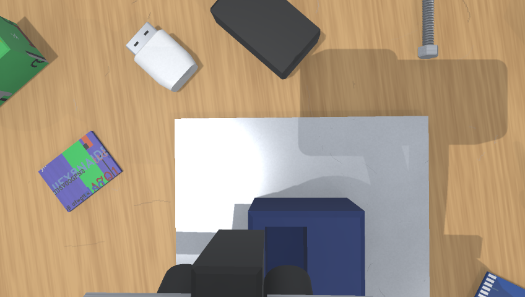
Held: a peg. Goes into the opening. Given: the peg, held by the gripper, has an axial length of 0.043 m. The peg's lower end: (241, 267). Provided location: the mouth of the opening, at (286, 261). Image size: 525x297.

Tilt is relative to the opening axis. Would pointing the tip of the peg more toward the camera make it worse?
No
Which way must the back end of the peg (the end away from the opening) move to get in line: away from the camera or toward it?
Away from the camera
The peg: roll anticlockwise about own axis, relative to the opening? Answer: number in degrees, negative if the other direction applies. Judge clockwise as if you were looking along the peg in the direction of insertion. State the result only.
-1
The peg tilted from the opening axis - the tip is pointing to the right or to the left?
Left
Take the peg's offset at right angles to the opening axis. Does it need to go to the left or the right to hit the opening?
right
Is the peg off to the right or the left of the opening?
It's off to the left.
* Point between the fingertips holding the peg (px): (237, 281)
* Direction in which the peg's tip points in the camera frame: [0.01, 0.04, 1.00]
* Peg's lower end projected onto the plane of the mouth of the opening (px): (245, 255)
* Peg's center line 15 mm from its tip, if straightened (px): (235, 285)
